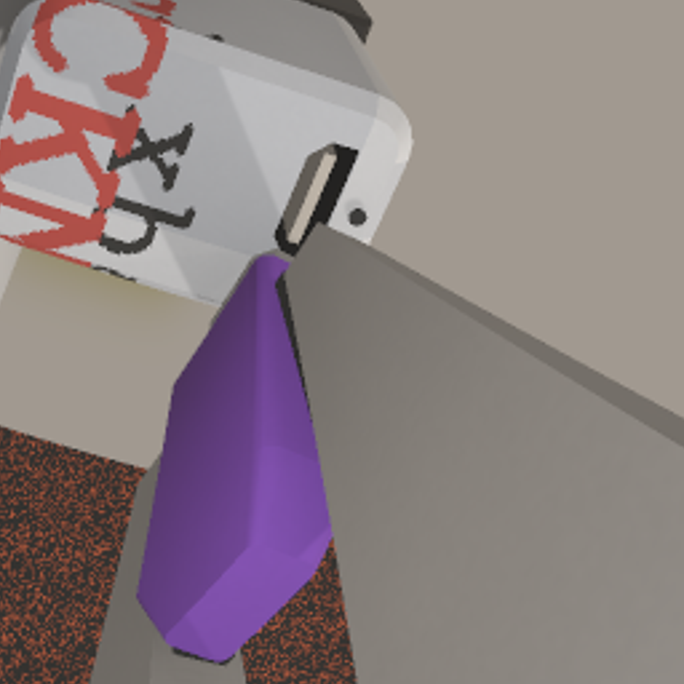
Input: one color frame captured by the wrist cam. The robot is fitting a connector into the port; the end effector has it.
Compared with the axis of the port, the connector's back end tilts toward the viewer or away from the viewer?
toward
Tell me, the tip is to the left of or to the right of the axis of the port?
left
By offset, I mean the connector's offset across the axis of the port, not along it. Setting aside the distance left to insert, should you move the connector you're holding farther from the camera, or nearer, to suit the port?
Nearer
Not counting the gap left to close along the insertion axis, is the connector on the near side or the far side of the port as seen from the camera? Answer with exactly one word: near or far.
far
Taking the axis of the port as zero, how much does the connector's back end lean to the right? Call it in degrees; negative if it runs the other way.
-1.8
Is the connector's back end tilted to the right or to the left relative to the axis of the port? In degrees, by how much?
left, 1.8°
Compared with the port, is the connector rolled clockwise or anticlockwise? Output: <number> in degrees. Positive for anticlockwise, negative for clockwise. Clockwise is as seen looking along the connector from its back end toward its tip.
-9.1
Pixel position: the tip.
(248, 297)
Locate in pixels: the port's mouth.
(312, 203)
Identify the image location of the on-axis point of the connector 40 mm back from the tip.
(239, 551)
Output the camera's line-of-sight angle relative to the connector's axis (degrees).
28.5°
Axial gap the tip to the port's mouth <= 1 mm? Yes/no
yes
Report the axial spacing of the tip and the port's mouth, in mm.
1 mm
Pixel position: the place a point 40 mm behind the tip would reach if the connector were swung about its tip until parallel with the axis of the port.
(262, 577)
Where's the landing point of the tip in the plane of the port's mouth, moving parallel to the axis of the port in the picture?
(248, 295)
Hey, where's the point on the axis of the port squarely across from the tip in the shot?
(312, 205)
